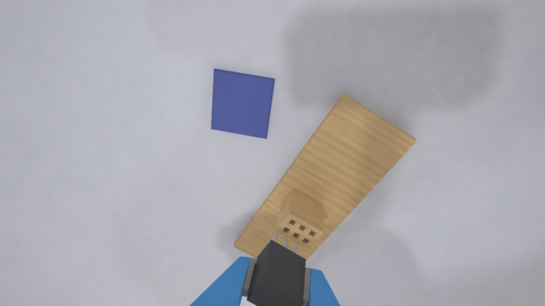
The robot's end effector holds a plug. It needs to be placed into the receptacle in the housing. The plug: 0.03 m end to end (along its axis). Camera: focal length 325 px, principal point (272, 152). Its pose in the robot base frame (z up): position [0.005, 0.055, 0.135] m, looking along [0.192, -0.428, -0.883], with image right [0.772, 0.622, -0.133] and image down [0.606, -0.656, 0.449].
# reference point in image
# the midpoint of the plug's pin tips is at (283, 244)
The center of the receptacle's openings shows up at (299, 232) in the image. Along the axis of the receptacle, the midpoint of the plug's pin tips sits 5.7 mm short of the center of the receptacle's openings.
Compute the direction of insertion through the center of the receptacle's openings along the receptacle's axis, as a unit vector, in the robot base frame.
[0.00, 0.00, -1.00]

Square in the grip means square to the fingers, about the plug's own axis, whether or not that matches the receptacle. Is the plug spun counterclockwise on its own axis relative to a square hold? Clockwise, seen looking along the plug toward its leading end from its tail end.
No

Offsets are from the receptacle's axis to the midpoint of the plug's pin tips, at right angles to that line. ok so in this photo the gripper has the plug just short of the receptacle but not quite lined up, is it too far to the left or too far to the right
too far to the left

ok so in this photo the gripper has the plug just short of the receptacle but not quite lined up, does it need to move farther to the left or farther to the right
farther to the right

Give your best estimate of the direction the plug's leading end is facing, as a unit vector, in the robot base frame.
[0.02, -0.03, -1.00]

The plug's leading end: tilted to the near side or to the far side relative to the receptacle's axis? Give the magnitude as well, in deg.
2.3° to the far side

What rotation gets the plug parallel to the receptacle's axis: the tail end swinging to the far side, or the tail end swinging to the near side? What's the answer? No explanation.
Far side

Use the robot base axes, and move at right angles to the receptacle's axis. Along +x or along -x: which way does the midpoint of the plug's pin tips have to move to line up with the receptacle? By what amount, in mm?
3 mm +x

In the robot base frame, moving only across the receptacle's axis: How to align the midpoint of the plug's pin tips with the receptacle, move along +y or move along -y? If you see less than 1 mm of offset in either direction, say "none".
+y

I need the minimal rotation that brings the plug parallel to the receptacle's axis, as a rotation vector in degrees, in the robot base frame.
[2, 1, 0]

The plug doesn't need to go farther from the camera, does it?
No, it doesn't.

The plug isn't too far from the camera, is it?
Yes, it is.

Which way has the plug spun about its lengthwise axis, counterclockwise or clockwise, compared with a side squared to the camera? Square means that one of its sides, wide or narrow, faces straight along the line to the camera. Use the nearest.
Clockwise

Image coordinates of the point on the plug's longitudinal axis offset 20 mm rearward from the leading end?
(277, 280)

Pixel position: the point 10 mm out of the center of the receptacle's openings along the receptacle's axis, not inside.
(297, 248)

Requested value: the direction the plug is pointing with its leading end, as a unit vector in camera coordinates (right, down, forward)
[0.13, -0.41, 0.90]

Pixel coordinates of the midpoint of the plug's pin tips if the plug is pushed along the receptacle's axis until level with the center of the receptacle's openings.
(284, 235)

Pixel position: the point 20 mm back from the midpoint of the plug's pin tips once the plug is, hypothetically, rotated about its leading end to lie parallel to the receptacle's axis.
(277, 281)

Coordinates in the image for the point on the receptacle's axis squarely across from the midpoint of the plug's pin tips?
(298, 241)

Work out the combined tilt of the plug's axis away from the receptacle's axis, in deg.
2.3
